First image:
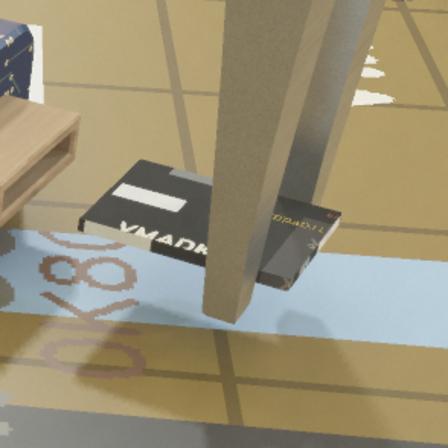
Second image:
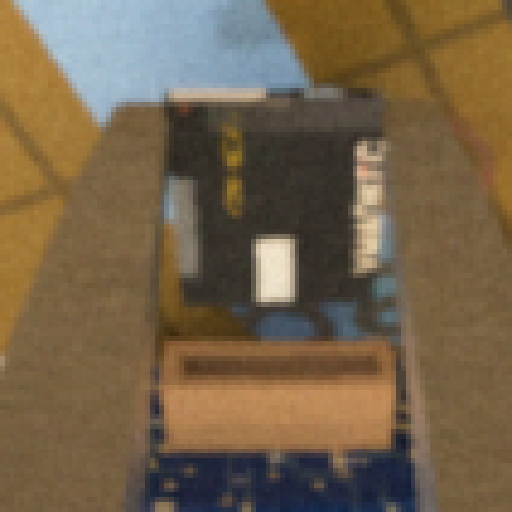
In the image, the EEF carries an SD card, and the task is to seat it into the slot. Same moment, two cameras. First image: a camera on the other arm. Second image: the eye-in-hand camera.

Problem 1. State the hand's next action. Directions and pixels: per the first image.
It's lined up and straight, so guide it straight in.
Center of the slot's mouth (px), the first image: [39, 172]
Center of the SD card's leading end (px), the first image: [109, 193]
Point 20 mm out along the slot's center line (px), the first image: [160, 205]
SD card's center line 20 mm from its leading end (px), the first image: [235, 228]
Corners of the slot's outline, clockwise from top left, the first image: [5, 192], [74, 131], [71, 153], [2, 215]
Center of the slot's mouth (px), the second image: [278, 363]
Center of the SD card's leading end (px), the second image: [277, 300]
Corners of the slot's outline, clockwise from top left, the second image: [181, 352], [375, 350], [377, 372], [179, 375]
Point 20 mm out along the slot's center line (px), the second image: [277, 254]
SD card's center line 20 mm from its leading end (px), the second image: [276, 178]
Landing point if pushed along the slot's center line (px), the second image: [278, 361]
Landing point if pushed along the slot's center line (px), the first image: [39, 174]
